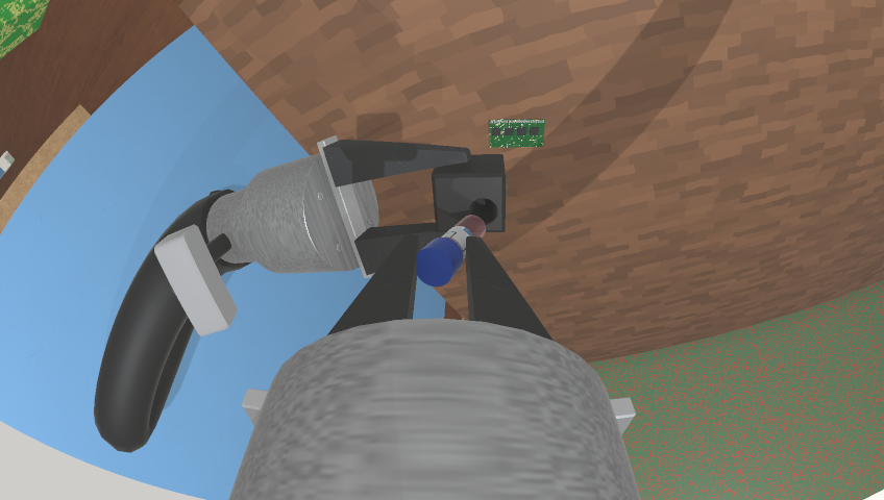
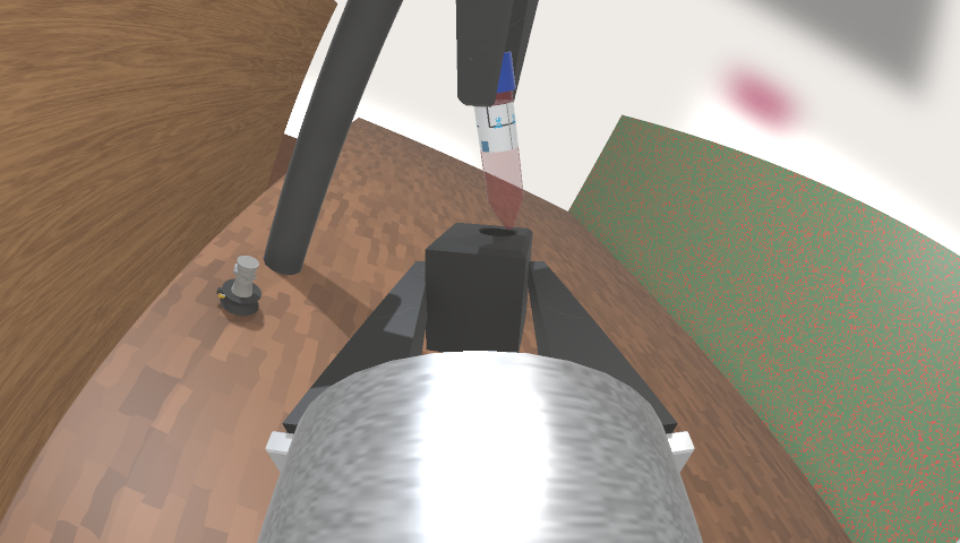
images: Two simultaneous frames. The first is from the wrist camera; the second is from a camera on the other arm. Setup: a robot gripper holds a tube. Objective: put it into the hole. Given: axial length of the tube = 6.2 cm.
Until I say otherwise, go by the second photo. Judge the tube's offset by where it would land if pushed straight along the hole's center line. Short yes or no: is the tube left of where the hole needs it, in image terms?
No
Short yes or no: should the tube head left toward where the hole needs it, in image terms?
Yes
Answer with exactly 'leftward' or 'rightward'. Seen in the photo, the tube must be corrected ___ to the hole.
leftward
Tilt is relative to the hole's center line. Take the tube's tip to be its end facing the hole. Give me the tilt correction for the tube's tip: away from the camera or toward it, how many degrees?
Toward the camera, 13°
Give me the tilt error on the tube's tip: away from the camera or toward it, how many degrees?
Away from the camera, 13°
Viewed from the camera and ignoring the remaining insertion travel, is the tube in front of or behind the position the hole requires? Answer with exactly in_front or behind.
in_front
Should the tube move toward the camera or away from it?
away
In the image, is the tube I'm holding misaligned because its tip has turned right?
Yes
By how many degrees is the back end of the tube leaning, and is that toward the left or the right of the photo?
9°, toward the left.
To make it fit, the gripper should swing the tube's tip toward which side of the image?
Left
